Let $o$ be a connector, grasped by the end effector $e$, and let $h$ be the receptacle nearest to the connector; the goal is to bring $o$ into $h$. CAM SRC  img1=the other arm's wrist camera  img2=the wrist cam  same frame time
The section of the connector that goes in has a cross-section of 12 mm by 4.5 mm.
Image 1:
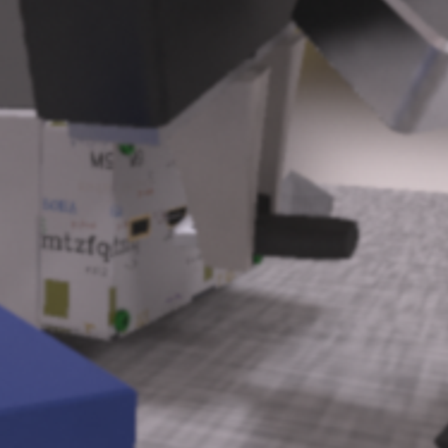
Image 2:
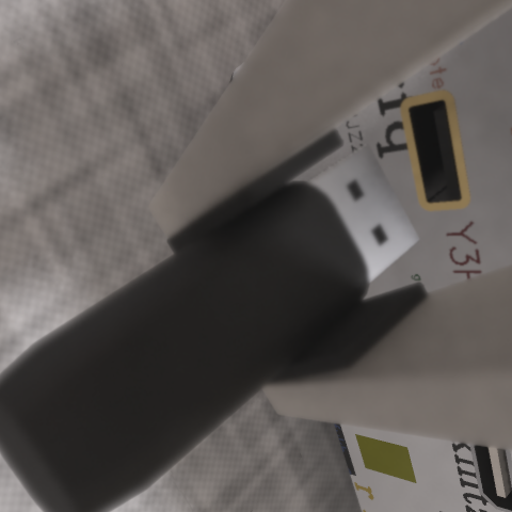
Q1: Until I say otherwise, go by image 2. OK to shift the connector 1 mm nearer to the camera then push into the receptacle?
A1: No. That move goes the wrong way. Swing the connector's back end 3° further from the camera, pivoting on its tip. Turn it 19° clockwise, as seen from its back end. Move the connector 1 mm further from the camera. Then slide it straight in.
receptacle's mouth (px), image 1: [139, 227]
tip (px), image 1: [181, 229]
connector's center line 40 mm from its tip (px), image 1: [317, 237]
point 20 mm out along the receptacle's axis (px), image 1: [203, 234]
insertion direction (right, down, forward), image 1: [-0.90, -0.09, 0.42]
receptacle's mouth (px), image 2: [435, 154]
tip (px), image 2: [379, 199]
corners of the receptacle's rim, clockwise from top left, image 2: [408, 106], [445, 98], [462, 200], [427, 203]
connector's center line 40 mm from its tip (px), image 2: [118, 395]
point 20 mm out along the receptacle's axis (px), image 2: [337, 227]
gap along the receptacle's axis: 13 mm
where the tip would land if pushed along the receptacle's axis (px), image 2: [440, 153]
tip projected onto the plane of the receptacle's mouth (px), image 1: [139, 224]
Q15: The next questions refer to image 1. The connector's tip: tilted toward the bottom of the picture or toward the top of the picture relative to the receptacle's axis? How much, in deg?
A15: down, 3°
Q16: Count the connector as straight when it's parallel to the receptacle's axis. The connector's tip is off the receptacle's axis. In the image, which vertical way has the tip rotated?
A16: Down
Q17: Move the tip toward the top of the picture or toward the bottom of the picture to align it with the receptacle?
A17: down
